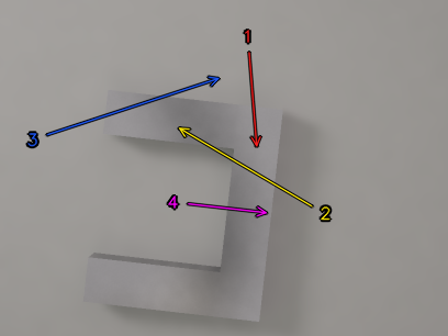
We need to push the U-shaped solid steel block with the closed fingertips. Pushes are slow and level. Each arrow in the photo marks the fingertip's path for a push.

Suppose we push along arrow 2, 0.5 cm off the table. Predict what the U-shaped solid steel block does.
It slides, and turns counterclockwise by about 35° (seen from above).
